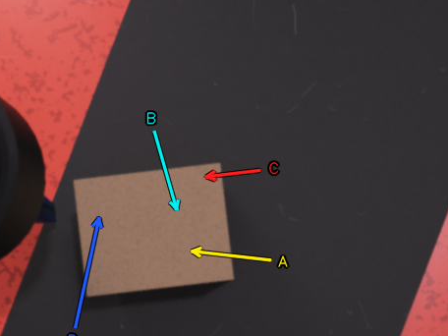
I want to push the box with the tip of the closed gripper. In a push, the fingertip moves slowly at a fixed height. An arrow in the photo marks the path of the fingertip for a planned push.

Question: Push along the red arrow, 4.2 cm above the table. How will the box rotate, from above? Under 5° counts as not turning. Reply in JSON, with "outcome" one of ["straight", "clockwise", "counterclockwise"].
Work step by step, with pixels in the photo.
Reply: The push goes from (259, 170) to (206, 176).
In the photo, it goes mostly left.
The center of mass is at (162, 235).
The push's line passes above the center of mass.
Pushing left, above the center of mass, turns it counterclockwise.
Answer: {"outcome": "counterclockwise"}
